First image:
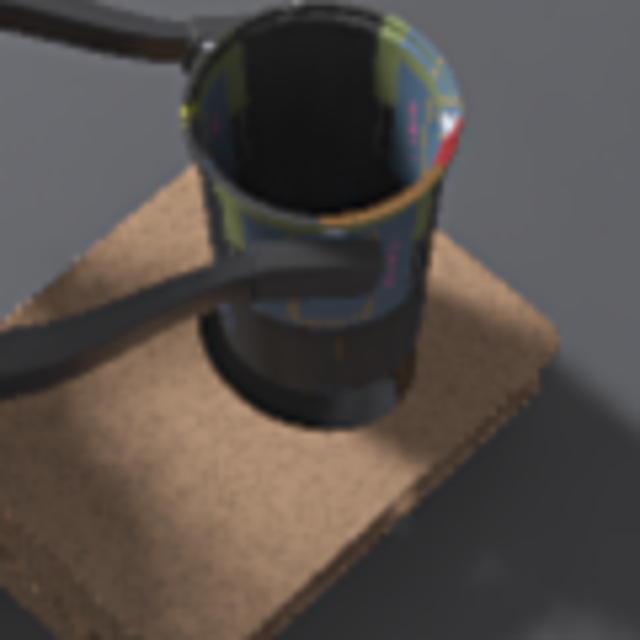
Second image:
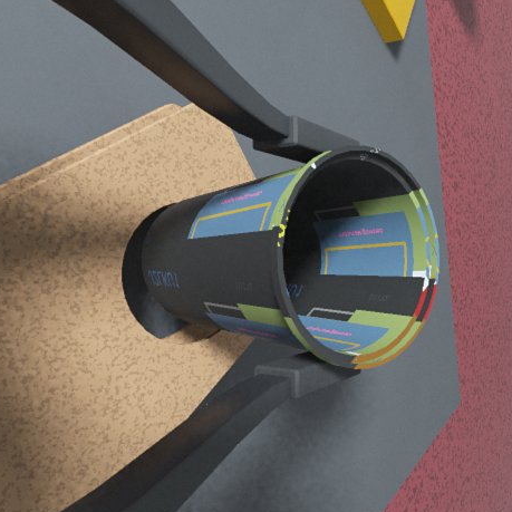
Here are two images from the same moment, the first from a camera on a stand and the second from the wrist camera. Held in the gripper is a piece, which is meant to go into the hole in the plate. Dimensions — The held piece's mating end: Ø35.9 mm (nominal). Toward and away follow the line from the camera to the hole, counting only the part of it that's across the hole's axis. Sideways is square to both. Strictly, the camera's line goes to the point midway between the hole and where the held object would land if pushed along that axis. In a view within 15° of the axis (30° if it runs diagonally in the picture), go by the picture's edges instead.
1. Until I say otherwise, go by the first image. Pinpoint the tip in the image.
x=320, y=306
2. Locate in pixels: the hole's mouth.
x=306, y=336
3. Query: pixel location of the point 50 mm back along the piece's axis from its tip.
x=319, y=154
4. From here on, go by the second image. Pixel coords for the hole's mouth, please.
x=193, y=272
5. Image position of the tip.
x=211, y=260
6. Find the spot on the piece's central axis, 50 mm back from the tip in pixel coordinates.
x=329, y=258
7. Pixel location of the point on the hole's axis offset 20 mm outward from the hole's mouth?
x=247, y=273
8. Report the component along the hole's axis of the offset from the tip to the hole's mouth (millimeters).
4 mm
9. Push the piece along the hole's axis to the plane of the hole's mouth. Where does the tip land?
x=200, y=260
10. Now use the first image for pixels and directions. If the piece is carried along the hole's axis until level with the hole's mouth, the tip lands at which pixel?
x=314, y=319
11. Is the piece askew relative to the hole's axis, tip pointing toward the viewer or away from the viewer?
Away
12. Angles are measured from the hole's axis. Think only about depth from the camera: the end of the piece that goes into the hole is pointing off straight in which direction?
Away from the camera
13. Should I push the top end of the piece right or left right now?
Right
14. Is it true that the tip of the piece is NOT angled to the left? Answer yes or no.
yes
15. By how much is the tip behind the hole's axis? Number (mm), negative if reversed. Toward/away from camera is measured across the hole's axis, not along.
4
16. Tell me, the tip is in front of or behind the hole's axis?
Behind
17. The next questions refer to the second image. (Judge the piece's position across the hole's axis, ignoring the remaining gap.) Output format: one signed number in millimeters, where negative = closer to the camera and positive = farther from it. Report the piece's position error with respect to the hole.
2
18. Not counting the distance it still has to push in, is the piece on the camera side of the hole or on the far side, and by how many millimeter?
On the far side, 2 mm.
